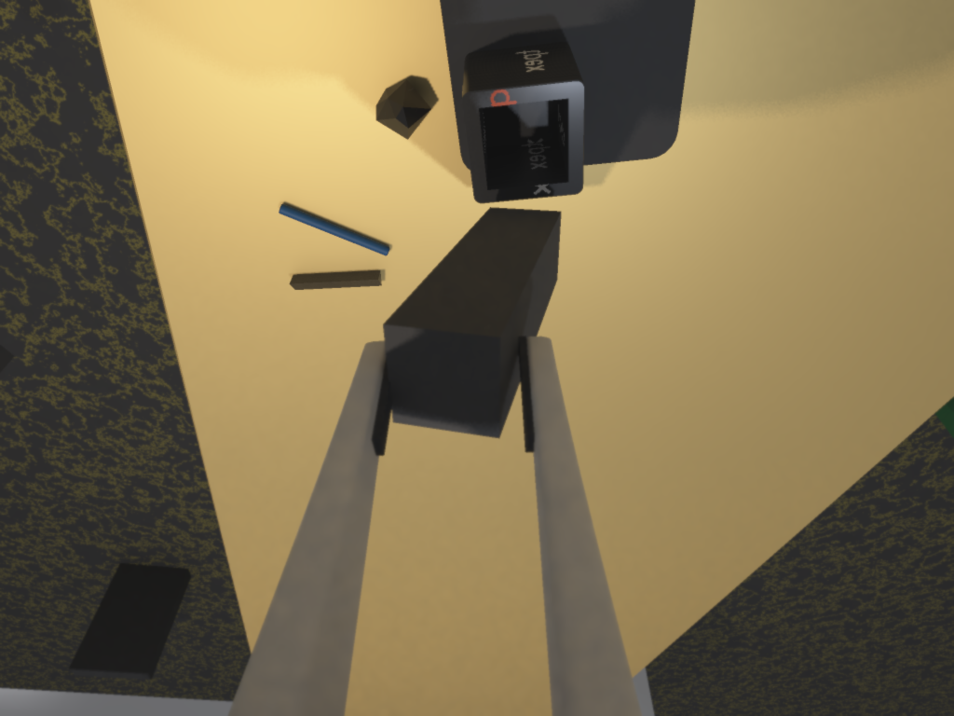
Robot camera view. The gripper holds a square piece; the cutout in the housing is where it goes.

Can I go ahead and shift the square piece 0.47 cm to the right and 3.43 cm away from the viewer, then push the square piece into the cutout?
No. That move goes the wrong way. Swing the square piece's tail end 12 degrees to the right and 16 degrees away from the viewer, pivoting on its tip. Twist it 4 degrees anticlockwise, as seen from its tail end. Shift the square piece 0.47 cm to the right and 3.43 cm toward the viewer. Then guide it straight in.
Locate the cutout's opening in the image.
(525, 146)
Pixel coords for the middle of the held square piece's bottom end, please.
(524, 244)
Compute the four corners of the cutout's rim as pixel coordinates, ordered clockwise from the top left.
(478, 108), (568, 98), (568, 182), (487, 190)
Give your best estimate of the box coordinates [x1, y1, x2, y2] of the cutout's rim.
[478, 98, 568, 190]
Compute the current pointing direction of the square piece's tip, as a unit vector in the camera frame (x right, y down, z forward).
[0.25, -0.47, 0.85]
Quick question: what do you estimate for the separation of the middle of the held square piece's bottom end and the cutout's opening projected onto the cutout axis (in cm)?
1.28
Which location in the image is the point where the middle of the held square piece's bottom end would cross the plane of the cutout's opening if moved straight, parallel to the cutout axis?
(522, 227)
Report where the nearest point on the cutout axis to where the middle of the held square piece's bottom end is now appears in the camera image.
(527, 161)
